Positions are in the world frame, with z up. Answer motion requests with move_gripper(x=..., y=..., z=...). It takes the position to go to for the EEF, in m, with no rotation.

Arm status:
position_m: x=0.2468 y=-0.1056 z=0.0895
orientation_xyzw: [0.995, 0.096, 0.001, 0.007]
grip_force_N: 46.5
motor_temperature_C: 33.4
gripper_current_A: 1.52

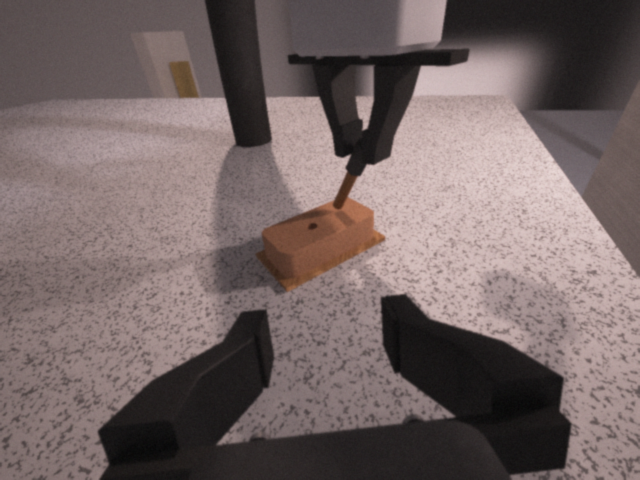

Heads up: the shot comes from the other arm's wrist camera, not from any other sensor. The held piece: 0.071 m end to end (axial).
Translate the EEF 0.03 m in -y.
move_gripper(x=0.2468, y=-0.1356, z=0.0895)
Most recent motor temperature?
33.4 C
